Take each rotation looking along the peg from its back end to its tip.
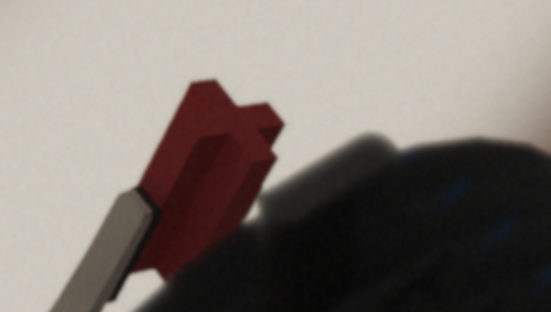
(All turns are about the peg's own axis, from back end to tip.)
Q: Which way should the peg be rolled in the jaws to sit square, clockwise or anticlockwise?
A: clockwise
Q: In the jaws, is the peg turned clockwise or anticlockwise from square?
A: anticlockwise
